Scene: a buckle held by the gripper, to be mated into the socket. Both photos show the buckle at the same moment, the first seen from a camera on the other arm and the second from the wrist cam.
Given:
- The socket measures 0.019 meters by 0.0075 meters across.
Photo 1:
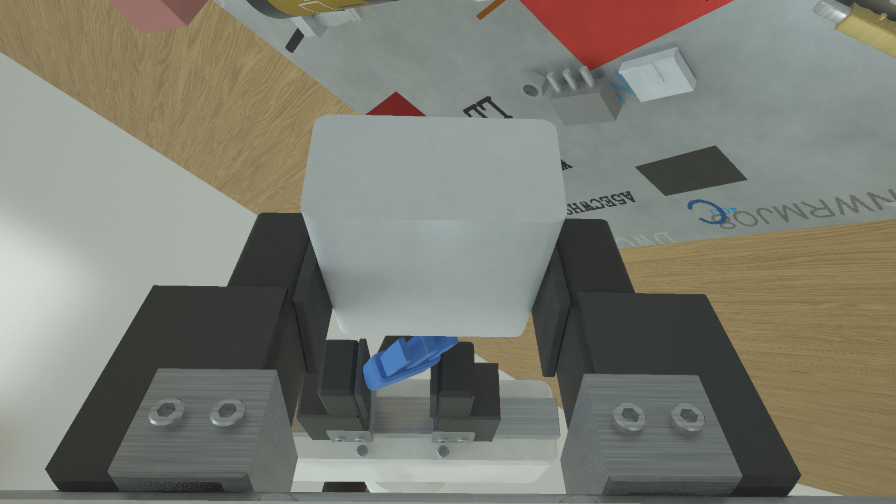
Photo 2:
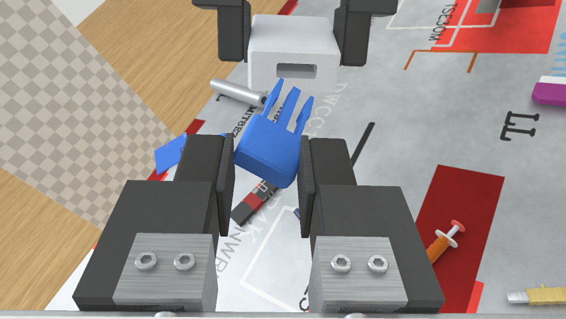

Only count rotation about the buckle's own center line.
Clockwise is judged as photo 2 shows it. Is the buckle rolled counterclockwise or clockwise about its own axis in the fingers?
clockwise
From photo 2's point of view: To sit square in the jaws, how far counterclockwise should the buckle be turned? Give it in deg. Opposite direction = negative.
+23
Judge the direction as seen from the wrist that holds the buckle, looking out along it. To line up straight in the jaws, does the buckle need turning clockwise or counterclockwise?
counterclockwise
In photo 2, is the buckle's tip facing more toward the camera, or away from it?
away
